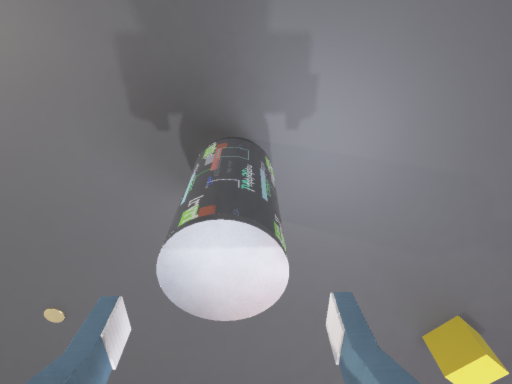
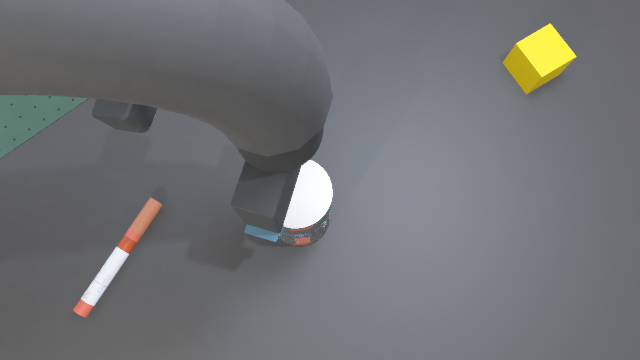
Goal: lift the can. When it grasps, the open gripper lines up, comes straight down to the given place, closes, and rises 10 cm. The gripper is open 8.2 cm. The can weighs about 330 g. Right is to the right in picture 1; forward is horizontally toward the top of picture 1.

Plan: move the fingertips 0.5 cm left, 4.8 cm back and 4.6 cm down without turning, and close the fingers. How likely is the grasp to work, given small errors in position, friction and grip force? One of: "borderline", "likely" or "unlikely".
unlikely
